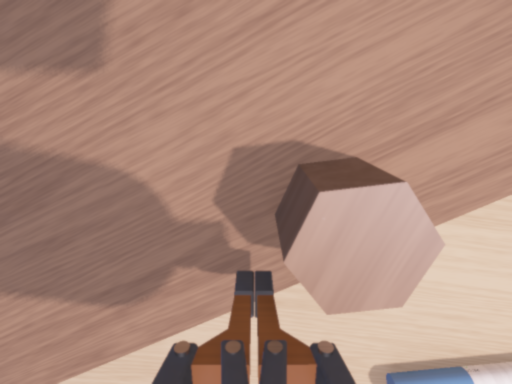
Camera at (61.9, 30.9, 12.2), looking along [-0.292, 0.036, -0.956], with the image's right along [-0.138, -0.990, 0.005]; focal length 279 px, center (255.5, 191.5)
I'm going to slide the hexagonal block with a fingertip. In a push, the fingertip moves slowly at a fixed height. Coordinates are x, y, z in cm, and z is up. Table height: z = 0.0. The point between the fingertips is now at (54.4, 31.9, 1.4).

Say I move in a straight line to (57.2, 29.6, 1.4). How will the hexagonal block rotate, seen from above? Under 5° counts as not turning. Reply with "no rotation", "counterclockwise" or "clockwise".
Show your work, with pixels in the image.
The push goes from (254, 282) to (300, 217).
In the image, it goes mostly up.
The center of mass is at (343, 226). Projected to the push's height, it's at (338, 219).
The push's line passes left of the center of mass.
Pushing up, left of the center of mass, turns it clockwise.
Answer: clockwise

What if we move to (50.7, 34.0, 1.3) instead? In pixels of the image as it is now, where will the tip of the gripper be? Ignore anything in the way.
(224, 349)
